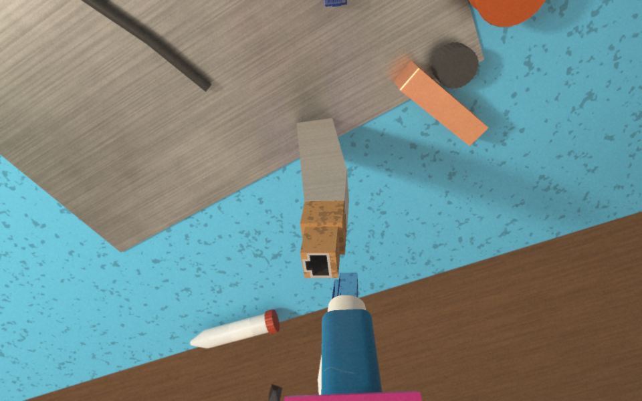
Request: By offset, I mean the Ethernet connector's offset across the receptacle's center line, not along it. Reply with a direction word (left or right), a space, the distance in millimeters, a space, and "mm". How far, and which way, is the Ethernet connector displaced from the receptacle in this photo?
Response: right 12.4 mm
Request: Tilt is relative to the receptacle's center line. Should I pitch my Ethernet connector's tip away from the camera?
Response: No.
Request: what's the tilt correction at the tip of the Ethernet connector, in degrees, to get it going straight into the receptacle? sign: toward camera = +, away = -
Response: +12°
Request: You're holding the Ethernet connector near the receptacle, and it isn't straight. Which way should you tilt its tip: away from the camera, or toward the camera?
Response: toward
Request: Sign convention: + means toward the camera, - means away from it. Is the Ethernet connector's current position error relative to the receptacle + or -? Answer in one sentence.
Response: The error is +.
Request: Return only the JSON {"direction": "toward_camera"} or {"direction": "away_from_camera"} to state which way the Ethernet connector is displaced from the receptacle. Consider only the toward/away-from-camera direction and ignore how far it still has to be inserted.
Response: {"direction": "toward_camera"}
